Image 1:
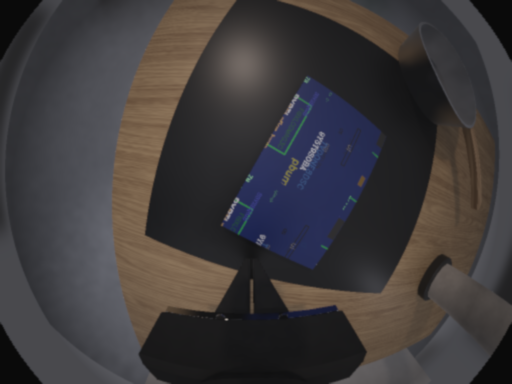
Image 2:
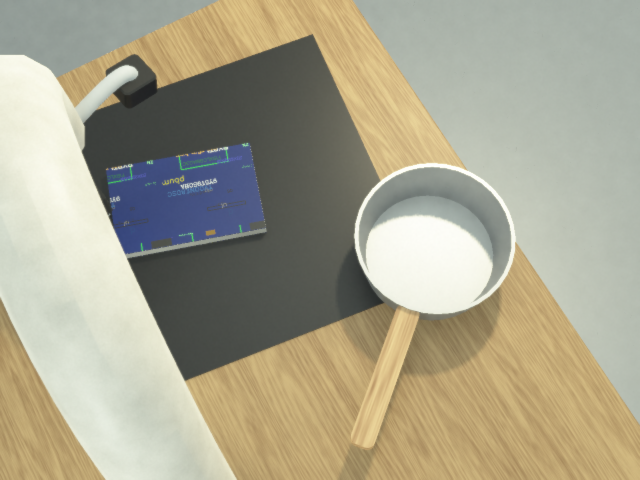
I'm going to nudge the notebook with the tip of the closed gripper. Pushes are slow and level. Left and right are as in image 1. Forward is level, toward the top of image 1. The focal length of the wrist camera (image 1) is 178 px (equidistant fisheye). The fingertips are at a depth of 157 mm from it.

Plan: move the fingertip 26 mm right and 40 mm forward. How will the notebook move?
It slides along with almost no turn.
